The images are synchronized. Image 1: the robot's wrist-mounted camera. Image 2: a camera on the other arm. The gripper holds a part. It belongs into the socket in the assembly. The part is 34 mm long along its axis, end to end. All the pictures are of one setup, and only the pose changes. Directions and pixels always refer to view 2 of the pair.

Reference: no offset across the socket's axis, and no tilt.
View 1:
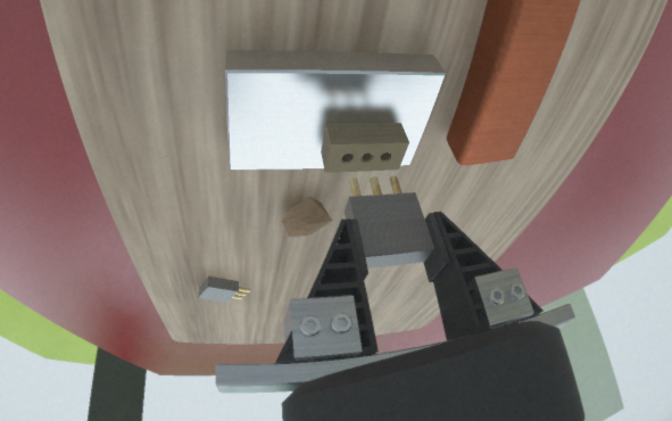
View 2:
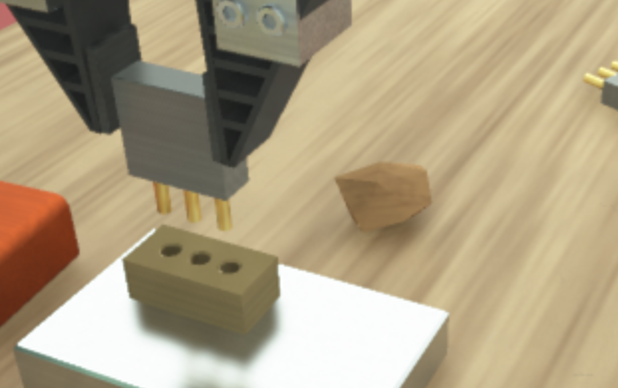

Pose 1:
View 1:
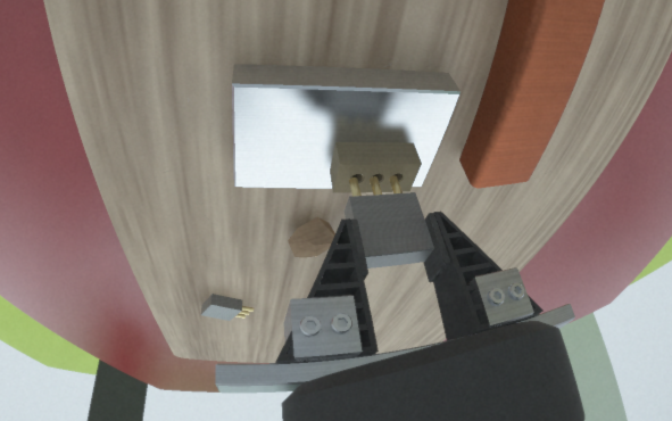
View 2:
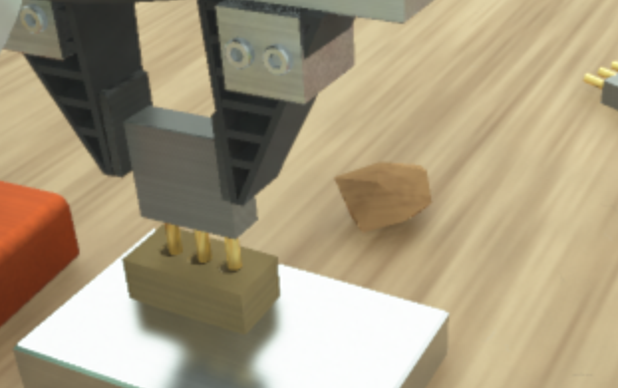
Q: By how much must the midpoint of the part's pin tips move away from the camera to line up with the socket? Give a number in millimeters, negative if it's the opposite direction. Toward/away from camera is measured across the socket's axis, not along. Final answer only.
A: +1
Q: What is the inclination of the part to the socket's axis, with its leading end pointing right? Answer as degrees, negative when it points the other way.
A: 0
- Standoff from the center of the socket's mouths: 1 mm
